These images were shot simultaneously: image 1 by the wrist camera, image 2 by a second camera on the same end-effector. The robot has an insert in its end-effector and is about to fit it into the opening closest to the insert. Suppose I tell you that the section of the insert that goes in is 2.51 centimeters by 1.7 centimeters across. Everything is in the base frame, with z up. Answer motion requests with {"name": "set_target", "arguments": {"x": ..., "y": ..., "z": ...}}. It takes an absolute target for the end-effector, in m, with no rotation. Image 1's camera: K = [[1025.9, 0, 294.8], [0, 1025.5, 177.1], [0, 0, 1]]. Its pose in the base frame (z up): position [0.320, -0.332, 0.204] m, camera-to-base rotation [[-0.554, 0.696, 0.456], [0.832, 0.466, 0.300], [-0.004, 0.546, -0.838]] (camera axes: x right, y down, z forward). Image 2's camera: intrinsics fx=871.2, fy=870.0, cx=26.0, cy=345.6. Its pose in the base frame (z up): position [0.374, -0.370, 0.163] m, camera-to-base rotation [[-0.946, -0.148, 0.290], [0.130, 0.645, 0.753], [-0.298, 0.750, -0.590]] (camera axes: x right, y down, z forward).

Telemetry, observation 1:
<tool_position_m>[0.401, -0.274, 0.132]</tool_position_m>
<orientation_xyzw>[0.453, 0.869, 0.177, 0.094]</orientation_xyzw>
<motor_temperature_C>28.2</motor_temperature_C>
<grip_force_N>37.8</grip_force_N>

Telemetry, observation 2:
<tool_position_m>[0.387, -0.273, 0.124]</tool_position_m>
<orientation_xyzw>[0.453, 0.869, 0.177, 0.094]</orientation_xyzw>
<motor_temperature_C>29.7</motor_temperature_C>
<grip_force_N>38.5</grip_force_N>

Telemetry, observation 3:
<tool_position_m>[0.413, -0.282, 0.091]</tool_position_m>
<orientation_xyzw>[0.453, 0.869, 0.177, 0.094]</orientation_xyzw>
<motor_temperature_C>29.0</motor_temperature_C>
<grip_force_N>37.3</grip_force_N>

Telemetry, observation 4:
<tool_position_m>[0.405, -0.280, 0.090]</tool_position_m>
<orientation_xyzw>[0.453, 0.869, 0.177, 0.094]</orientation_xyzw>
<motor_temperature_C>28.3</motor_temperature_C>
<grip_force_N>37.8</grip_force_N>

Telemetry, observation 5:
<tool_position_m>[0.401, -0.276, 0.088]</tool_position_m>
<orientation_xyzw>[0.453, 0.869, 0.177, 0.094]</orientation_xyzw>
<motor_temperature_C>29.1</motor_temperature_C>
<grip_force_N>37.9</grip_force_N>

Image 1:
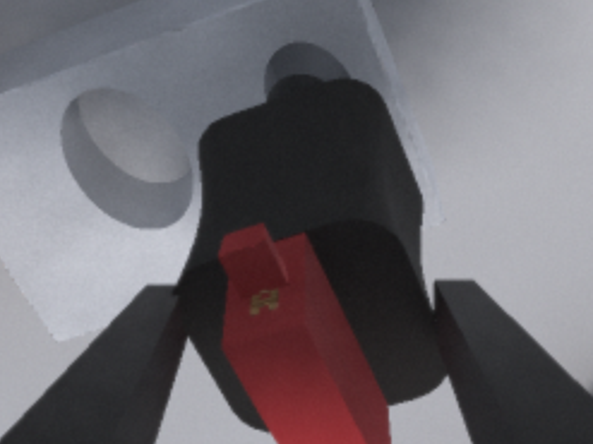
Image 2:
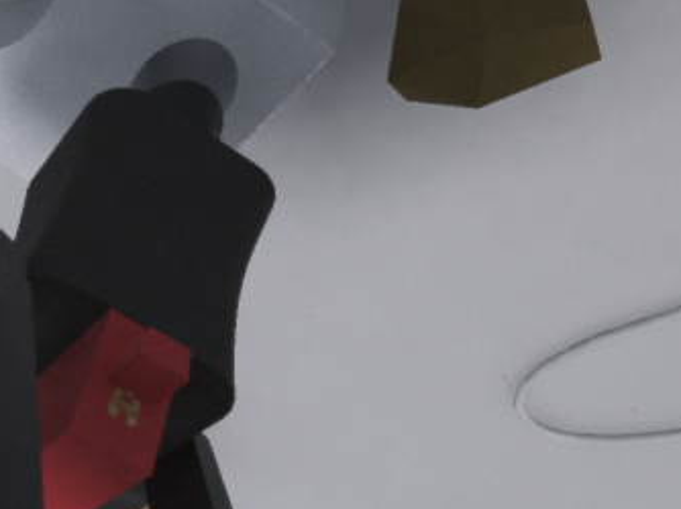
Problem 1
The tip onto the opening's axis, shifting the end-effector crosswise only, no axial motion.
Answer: {"name": "set_target", "arguments": {"x": 0.401, "y": -0.276, "z": 0.088}}
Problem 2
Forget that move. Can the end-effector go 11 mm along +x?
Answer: {"name": "set_target", "arguments": {"x": 0.412, "y": -0.276, "z": 0.088}}
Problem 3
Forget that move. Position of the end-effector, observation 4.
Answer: [0.405, -0.280, 0.090]
